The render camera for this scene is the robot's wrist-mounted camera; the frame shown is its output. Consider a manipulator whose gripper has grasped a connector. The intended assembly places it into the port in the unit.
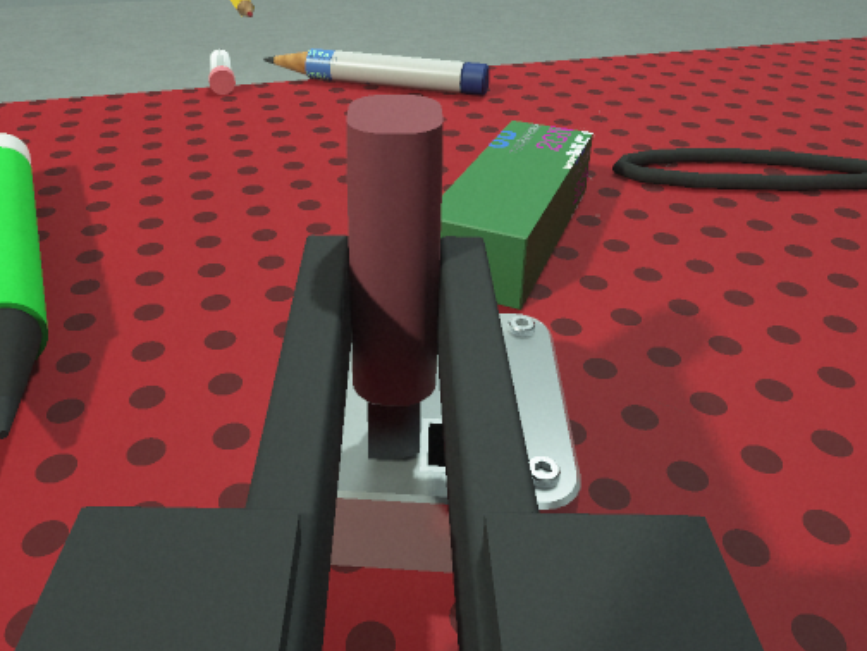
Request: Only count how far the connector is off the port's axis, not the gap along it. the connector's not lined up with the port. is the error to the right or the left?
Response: to the left
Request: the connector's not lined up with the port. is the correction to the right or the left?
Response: to the right
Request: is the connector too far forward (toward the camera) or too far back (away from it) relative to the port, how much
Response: too far forward, 1 mm
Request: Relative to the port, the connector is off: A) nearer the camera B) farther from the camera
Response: A
